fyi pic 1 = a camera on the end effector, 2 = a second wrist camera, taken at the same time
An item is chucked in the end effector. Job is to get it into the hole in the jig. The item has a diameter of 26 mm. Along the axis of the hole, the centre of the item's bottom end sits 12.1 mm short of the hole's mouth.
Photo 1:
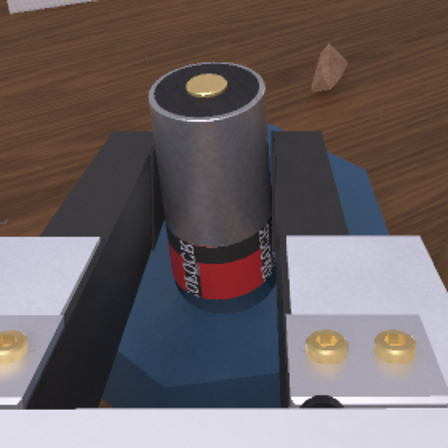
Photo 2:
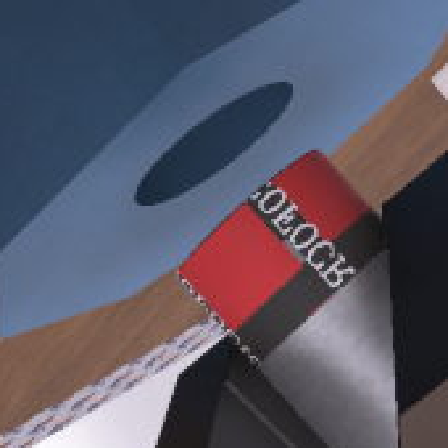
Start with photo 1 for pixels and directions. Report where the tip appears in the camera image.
(223, 261)
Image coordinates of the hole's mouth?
(226, 268)
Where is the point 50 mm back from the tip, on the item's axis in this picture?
(206, 88)
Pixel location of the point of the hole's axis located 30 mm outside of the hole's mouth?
(222, 187)
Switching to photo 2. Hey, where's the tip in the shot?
(247, 211)
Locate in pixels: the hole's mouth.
(215, 145)
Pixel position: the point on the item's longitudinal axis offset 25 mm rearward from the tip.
(370, 347)
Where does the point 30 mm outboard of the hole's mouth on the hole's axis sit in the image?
(342, 309)
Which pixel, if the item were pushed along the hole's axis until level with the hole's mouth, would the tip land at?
(195, 143)
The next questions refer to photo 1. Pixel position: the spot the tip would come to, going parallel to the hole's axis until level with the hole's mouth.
(225, 292)
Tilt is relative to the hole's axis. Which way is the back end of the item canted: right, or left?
It's canted left.
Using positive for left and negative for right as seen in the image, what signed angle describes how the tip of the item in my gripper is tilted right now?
-2°
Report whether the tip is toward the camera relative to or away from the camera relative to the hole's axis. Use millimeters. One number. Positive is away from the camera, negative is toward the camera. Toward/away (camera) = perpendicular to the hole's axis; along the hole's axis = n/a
-7.6
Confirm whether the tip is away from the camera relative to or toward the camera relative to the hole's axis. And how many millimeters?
Toward, 7.6 mm
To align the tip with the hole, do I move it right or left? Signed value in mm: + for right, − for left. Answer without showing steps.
0.7
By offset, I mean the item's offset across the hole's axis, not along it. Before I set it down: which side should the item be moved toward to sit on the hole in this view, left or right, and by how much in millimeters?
Right, 0.7 millimeters
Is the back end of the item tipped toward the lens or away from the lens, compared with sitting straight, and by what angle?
Away from the lens, 7°
